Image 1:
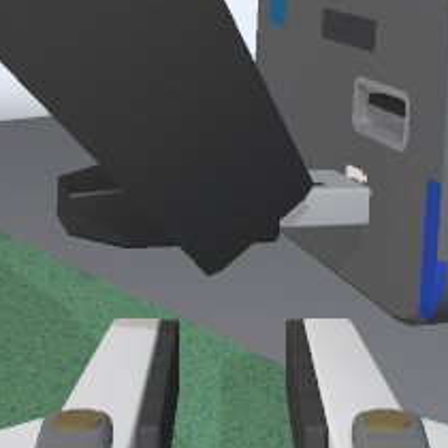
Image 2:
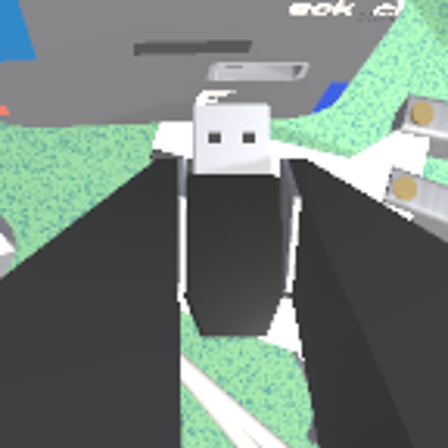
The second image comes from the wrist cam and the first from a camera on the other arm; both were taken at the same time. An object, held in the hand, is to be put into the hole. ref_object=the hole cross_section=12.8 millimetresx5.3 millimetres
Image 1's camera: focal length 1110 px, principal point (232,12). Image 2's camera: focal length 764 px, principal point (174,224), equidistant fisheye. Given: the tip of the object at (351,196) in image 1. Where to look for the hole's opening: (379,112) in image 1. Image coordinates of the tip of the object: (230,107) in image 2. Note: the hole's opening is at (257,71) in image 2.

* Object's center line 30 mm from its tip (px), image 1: (117,203)
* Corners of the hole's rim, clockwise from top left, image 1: (358,83), (406,100), (403,144), (355,123)
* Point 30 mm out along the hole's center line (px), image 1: (144,117)
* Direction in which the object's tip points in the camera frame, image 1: [0.96, 0.02, 0.30]
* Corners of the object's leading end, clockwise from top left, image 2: (193,102), (268,103), (265,112), (192,112)
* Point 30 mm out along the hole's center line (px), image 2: (273,273)
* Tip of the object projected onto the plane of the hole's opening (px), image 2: (229,97)
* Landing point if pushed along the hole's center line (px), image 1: (363,195)
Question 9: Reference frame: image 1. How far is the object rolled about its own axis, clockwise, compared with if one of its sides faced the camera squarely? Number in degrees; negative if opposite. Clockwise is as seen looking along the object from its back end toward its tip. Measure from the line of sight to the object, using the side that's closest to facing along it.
+13
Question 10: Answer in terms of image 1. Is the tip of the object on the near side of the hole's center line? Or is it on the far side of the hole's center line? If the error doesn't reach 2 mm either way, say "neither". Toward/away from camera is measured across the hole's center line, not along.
Far side
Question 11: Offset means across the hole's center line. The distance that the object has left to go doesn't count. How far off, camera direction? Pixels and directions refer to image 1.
5.6 mm too far from the camera.
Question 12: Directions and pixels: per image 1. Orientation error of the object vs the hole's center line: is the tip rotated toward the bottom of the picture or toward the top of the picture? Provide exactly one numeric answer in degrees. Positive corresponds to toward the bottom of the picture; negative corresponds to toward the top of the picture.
+1
